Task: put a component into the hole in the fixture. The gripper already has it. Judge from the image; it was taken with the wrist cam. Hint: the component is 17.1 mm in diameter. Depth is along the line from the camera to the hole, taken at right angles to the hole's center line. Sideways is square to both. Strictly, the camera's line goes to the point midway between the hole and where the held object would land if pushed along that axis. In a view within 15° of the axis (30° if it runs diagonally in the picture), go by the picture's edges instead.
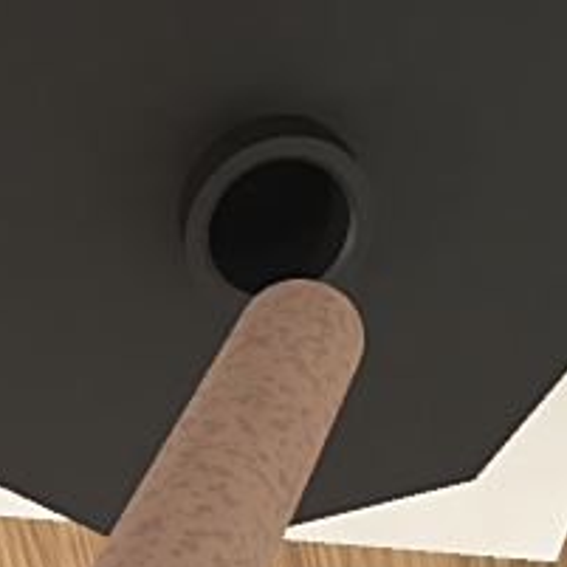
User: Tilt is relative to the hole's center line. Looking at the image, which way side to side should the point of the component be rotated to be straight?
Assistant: Left

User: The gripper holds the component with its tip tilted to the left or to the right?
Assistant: The tip is tilted to the right.

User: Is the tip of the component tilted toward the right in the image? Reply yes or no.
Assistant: yes

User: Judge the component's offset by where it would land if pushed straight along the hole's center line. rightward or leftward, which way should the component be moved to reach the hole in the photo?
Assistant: rightward

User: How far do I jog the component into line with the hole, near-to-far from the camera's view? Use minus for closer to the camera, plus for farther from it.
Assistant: -5.0 mm

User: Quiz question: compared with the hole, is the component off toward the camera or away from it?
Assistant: Away from it

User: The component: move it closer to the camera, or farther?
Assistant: Closer
